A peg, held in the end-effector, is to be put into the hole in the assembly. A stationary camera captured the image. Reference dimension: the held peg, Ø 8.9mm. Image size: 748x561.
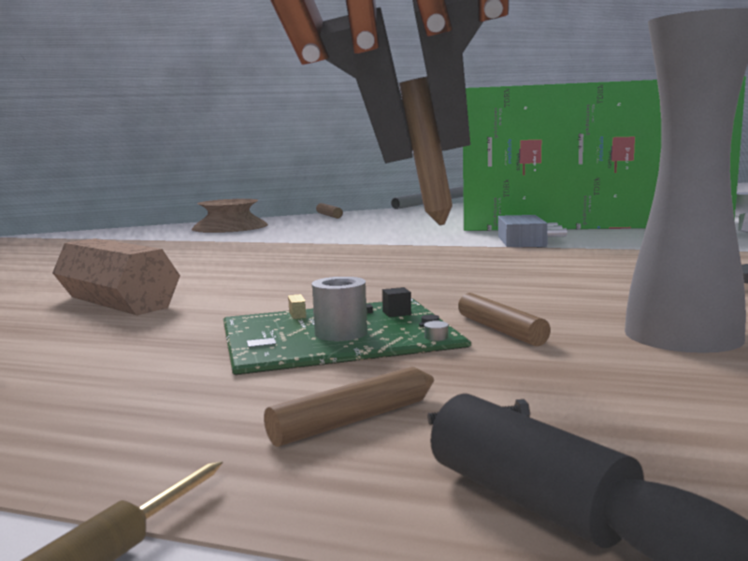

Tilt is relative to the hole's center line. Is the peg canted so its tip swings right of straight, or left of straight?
Right
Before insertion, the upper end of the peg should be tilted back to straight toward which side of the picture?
Right
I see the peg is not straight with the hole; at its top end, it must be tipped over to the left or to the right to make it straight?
It must be tipped to the right.
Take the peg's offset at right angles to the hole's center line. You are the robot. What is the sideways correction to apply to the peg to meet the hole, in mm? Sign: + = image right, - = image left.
-33.2 mm
